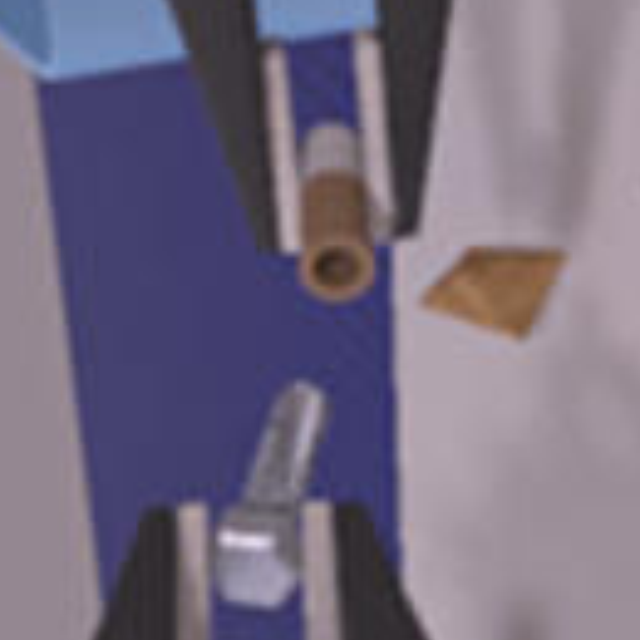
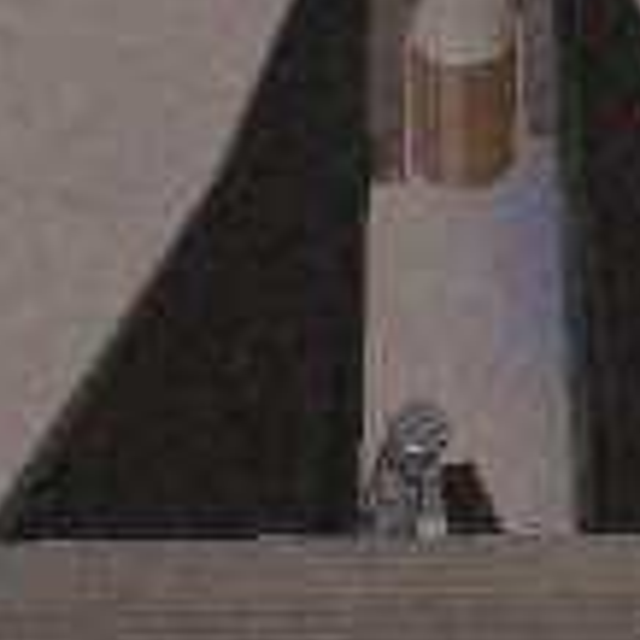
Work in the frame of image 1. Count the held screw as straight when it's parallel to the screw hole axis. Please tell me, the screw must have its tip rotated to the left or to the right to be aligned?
To the left.
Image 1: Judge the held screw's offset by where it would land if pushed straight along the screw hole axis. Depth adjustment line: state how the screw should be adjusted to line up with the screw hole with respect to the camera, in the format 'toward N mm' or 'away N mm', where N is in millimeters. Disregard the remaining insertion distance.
away 4.5 mm
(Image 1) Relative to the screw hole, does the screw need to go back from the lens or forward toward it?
Back from the lens, 4.5 mm.
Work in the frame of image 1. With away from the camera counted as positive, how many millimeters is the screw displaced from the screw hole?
-4.5 mm
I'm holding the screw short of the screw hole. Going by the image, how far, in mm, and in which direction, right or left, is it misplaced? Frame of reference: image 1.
3.8 mm, left
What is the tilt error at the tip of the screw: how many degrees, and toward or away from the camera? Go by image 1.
3° toward the camera
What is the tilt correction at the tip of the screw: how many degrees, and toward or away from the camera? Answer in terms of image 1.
3° away from the camera
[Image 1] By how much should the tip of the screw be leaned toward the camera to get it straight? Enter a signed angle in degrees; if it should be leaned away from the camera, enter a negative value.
-3°
